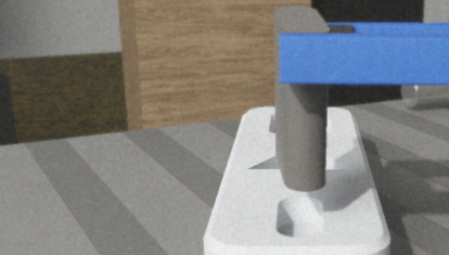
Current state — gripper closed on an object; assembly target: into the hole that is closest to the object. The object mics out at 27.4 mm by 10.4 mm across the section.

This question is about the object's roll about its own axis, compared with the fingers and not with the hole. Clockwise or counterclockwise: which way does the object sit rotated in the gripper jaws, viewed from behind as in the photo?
Counterclockwise
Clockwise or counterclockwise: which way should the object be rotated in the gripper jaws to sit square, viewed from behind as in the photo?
Clockwise
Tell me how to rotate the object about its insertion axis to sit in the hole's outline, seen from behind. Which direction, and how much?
Clockwise, 8.6 degrees
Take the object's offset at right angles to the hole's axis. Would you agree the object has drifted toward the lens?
No
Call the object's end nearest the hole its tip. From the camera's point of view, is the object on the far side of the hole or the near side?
The far side
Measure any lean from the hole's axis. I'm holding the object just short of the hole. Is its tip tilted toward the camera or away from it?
Away from the camera.
